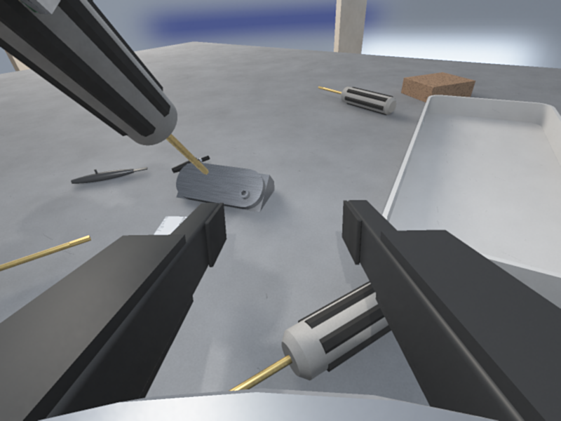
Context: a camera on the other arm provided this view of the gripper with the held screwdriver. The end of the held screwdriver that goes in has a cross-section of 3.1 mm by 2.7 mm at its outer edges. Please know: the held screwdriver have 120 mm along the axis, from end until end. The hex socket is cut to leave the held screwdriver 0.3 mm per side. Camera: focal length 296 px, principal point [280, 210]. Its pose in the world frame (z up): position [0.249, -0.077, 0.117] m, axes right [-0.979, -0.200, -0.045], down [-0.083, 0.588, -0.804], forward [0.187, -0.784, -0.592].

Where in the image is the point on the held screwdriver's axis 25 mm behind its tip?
[184, 151]
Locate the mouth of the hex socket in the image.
[243, 192]
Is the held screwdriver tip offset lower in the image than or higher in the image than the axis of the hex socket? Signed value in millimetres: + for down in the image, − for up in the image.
3.4
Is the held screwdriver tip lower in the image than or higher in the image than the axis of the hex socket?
lower
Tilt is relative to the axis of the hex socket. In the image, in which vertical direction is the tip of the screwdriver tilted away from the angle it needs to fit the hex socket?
Up
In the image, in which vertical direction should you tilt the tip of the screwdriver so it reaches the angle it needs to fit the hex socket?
Down
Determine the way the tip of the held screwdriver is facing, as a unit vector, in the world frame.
[0.04, -0.65, -0.76]
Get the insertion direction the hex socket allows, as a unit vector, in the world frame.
[-0.08, -0.62, -0.78]
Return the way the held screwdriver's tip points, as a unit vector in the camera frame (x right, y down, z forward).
[0.13, 0.23, 0.97]
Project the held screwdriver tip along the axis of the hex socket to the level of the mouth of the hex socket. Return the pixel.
[238, 198]
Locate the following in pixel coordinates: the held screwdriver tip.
[206, 172]
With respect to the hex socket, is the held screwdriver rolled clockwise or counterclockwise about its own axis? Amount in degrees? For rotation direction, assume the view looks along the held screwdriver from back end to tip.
Can't tell exactly from this view: probably between 31° clockwise and 22° counterclockwise. A closer look or another angle would help.
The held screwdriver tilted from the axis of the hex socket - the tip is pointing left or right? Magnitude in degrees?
7° left
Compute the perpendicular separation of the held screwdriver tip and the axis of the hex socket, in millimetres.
5.0
